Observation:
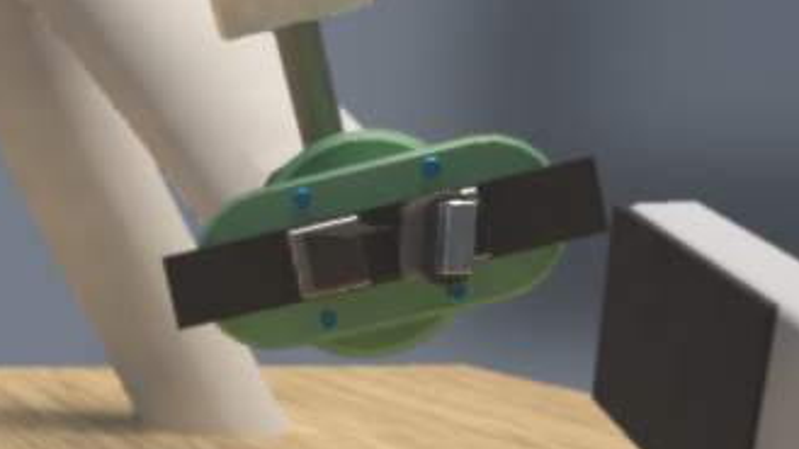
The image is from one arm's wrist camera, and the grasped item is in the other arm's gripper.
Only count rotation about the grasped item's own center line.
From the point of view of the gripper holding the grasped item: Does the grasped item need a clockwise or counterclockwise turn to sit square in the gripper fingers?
clockwise
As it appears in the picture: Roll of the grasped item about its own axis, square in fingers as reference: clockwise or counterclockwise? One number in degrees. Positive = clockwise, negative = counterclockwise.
16
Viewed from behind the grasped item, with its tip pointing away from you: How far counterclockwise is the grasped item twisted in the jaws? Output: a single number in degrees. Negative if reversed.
16
